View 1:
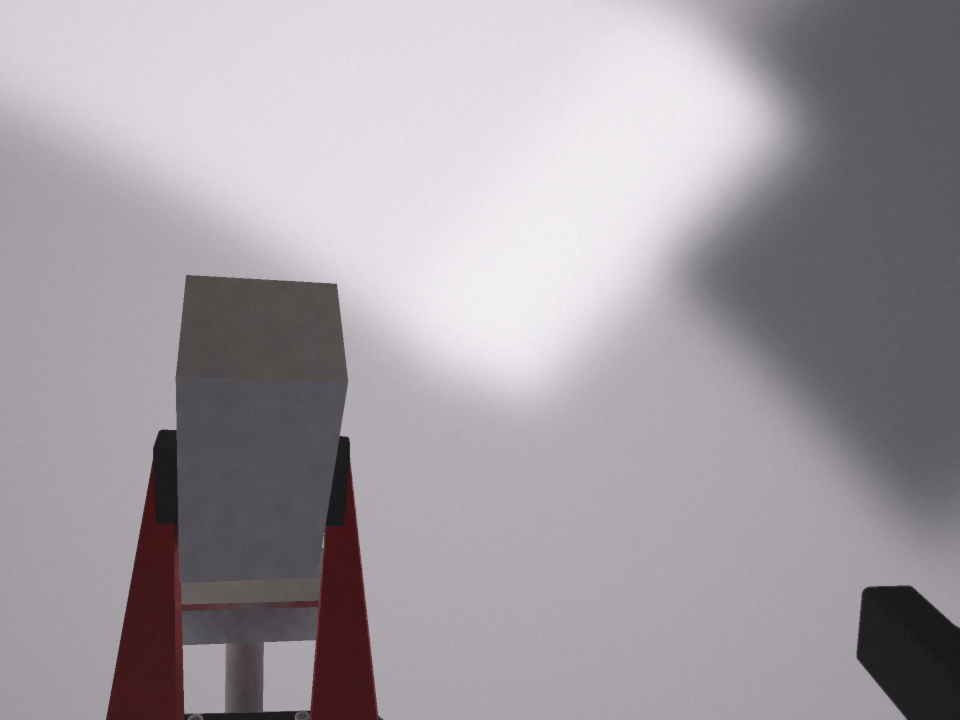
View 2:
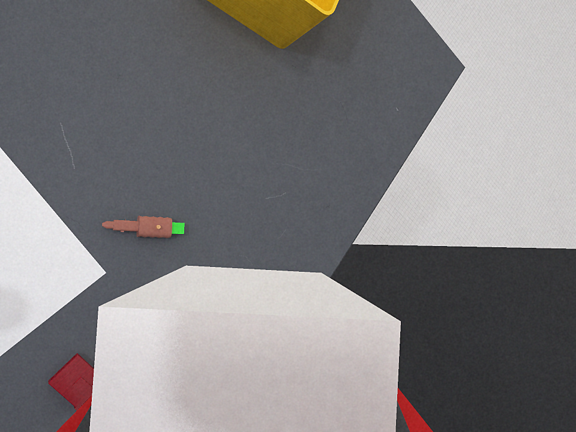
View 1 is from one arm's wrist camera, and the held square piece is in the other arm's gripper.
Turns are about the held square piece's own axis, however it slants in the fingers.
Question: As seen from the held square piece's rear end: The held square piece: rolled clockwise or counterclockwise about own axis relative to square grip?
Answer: clockwise
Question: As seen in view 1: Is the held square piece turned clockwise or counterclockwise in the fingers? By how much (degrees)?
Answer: counterclockwise, 4°
